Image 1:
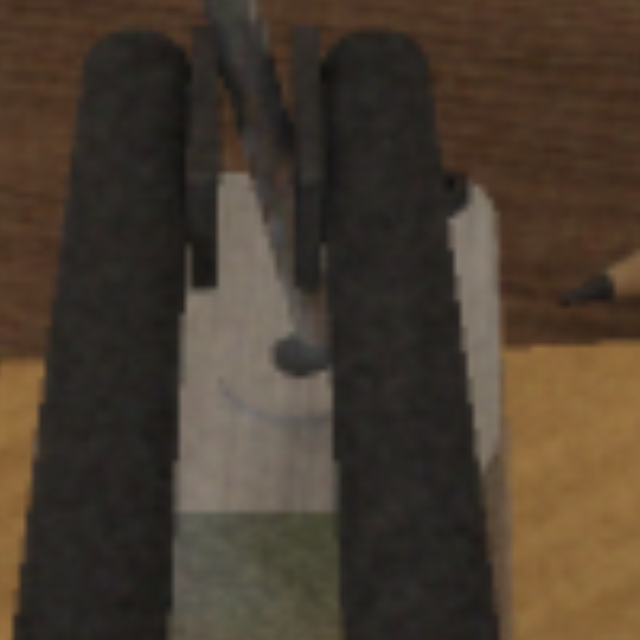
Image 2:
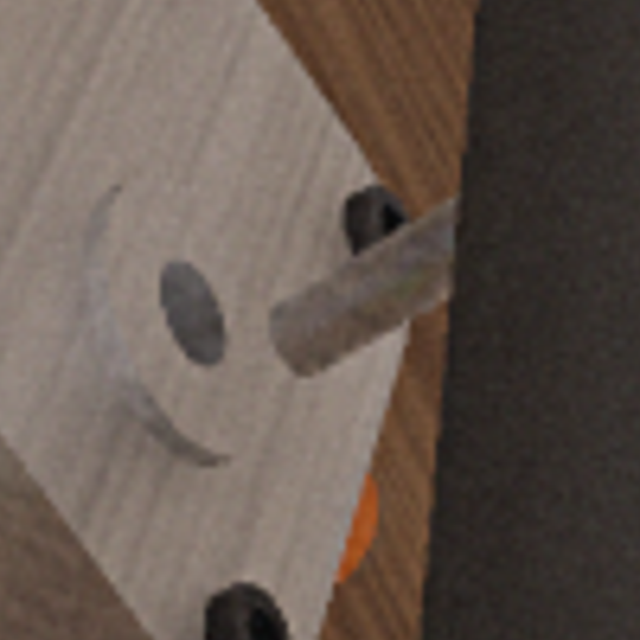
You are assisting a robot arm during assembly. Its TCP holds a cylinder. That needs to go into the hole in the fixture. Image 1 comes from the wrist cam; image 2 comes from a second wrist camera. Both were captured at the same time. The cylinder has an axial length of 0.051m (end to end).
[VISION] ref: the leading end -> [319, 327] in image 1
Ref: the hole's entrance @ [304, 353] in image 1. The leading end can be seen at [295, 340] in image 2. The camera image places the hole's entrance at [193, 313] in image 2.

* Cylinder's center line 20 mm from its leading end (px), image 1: [271, 154]
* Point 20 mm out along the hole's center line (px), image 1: [283, 186]
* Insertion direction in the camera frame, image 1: [0.10, 0.88, 0.46]
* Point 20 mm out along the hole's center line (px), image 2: [490, 178]
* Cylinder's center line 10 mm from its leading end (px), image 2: [435, 257]
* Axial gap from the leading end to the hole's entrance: 7 mm
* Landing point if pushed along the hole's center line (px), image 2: [198, 383]
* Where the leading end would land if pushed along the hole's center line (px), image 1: [325, 380]
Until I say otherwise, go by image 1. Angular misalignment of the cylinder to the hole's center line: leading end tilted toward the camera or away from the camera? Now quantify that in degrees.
1° toward
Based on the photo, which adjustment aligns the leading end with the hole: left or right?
Left
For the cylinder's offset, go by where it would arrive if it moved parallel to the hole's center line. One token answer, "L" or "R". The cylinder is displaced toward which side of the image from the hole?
R
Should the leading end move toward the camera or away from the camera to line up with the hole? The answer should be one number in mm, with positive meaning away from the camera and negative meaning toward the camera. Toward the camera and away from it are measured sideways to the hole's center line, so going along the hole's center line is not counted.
4
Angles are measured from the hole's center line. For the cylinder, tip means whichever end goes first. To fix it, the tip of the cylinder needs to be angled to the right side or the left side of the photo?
It needs to be angled to the left side.
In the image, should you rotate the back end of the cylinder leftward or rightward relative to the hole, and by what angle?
Rightward, 6°
